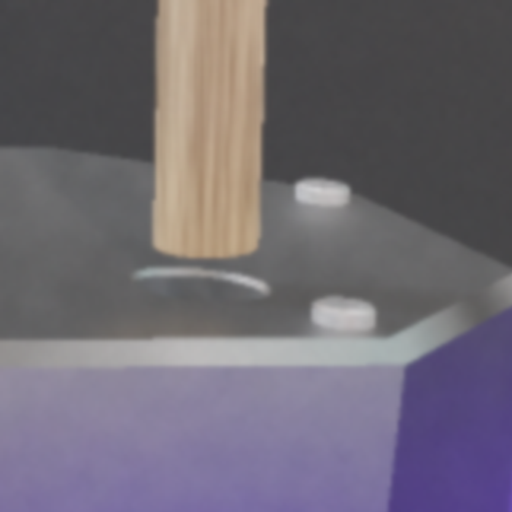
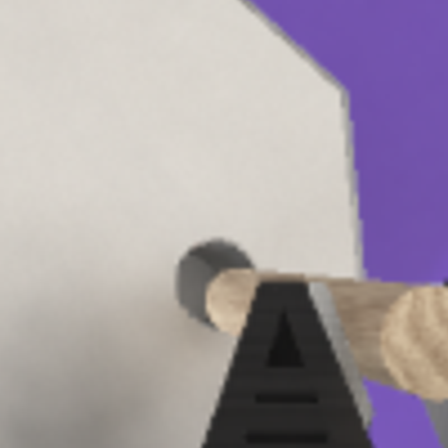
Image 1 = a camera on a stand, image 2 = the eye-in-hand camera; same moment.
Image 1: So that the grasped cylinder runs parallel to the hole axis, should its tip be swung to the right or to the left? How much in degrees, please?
4° left

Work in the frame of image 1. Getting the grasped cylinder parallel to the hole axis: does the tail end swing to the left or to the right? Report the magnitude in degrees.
4° right

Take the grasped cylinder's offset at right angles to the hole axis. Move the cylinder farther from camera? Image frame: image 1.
Yes

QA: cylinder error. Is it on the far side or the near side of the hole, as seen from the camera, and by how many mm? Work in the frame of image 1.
Near side, 3.1 mm

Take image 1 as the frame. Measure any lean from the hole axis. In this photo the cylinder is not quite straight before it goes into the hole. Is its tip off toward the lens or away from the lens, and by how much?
Away from the lens, 3°

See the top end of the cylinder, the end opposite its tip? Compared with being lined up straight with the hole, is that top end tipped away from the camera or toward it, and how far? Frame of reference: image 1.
Toward the camera, 3 degrees.

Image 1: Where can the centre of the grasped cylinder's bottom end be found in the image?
(206, 244)

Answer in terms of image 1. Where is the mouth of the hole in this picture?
(198, 284)

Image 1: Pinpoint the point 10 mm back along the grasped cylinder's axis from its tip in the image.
(208, 135)

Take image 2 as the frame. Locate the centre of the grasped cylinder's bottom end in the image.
(237, 301)

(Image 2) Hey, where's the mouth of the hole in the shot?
(218, 283)

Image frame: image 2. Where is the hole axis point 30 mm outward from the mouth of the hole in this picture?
(278, 270)

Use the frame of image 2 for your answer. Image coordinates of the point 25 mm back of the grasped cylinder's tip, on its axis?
(281, 310)

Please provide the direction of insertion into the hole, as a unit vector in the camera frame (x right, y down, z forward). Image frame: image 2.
[-0.09, 0.23, 0.97]

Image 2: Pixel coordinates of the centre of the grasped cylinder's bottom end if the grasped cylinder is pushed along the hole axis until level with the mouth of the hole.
(229, 302)

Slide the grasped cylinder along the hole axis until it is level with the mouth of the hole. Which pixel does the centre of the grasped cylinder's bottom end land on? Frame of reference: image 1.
(201, 292)

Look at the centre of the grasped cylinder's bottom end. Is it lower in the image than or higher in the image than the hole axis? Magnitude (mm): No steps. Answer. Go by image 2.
2.7 mm lower

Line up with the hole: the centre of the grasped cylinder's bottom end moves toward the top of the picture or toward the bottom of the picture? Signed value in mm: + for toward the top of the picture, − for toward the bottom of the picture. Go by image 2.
+2.7

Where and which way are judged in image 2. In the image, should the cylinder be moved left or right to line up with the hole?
Left
